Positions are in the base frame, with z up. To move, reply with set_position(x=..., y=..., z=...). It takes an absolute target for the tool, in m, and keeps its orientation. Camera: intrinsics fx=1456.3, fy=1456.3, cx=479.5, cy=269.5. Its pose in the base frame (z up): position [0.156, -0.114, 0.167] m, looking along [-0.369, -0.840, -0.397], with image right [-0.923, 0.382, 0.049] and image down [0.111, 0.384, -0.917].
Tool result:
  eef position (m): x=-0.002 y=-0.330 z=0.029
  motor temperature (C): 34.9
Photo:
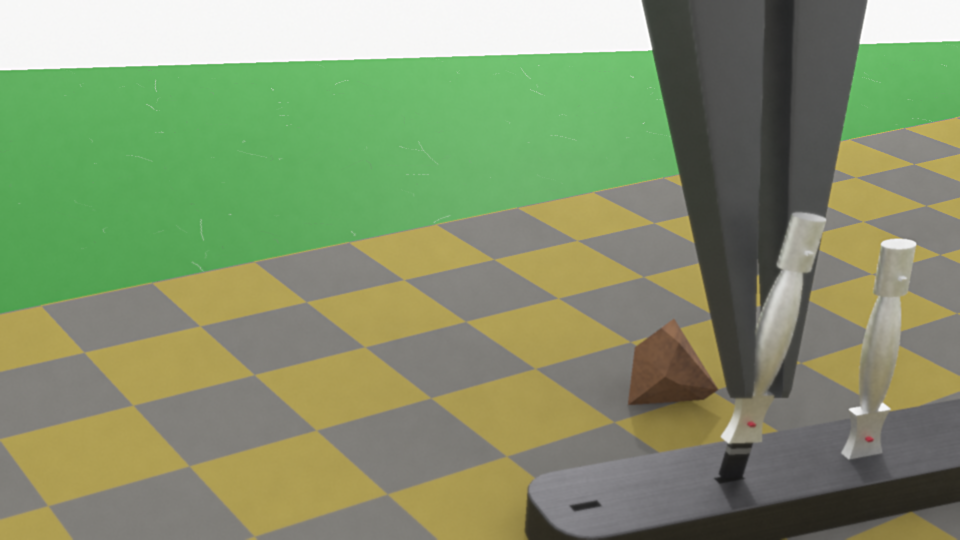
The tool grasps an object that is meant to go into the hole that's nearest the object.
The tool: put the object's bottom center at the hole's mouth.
set_position(x=-0.002, y=-0.330, z=0.028)
